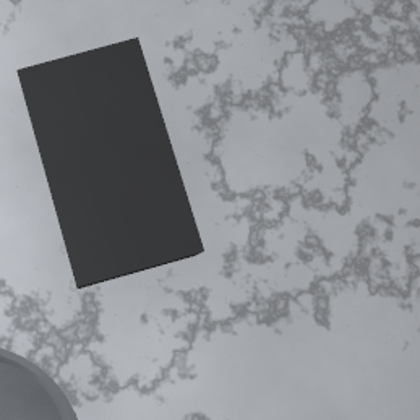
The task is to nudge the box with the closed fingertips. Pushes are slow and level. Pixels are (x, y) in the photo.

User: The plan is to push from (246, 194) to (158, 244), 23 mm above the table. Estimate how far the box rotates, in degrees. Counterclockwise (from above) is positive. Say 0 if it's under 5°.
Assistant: -23
